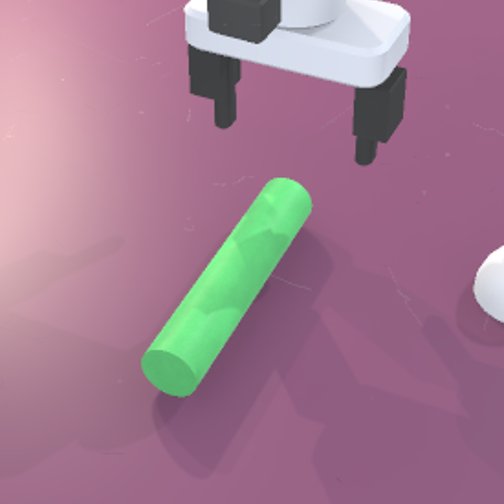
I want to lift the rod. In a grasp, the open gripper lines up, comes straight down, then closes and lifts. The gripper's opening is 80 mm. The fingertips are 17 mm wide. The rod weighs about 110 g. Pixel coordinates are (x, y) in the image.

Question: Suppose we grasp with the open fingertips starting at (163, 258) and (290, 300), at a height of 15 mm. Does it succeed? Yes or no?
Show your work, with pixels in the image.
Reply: Way in: clear.
The fingers overlap it by 17 mm from their tips.
Width at the pads: 31 mm
Once gripped, the pads press on it about 5° from head-on.
Weight: about 110 g
Center of mass: (233, 279), 1 mm horizontally from the middle of where it's gripped
The pads can hold that.
Answer: Yes
